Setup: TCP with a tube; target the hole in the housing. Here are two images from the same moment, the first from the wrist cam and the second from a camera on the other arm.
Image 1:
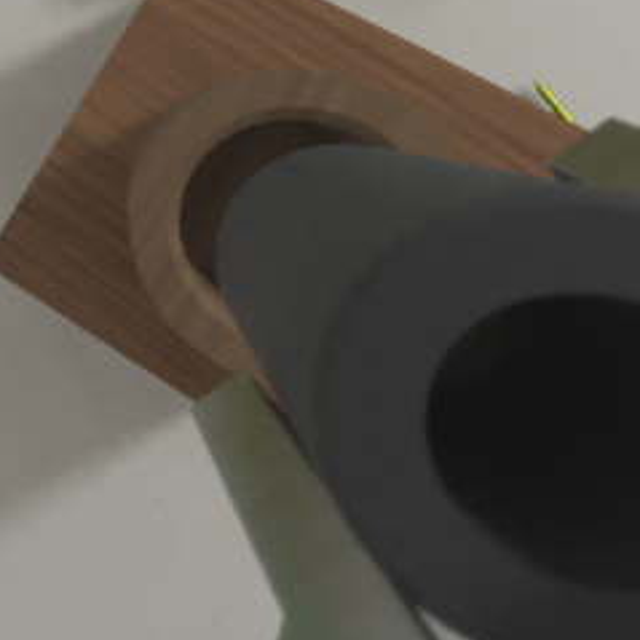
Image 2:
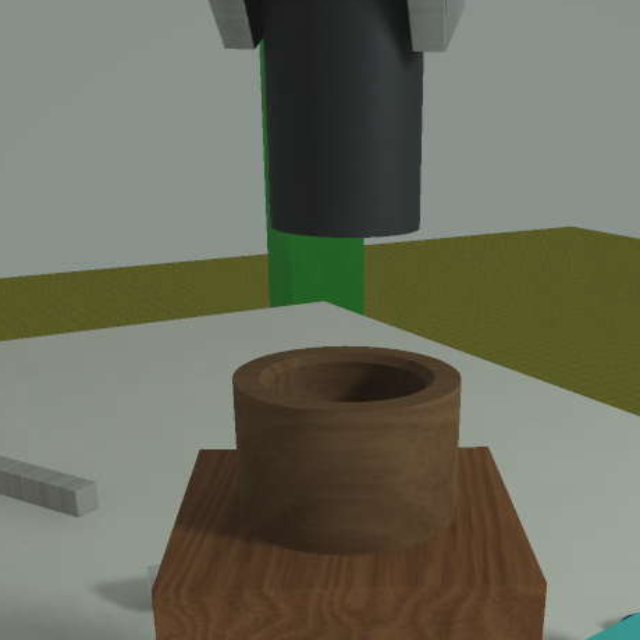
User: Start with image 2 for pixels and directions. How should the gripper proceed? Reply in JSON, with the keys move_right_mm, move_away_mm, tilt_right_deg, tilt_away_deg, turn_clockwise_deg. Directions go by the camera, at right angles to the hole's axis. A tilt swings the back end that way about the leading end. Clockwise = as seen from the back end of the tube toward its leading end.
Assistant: {"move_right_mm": 0.2, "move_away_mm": 0.7, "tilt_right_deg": 0, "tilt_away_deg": 0, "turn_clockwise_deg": 0}
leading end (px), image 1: (347, 265)
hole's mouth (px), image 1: (298, 229)
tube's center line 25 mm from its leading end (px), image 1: (400, 303)
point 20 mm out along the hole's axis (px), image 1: (322, 246)
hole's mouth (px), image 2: (347, 375)
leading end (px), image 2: (345, 226)
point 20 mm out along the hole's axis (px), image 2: (346, 289)
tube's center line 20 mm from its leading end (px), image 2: (344, 127)
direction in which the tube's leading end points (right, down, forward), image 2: [-0.02, 0.91, 0.41]
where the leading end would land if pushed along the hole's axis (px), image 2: (346, 376)
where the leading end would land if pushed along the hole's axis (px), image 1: (301, 232)

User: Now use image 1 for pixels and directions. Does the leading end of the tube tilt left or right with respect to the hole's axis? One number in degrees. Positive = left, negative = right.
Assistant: 0

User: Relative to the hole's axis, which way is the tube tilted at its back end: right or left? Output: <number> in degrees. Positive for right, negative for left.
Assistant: 0
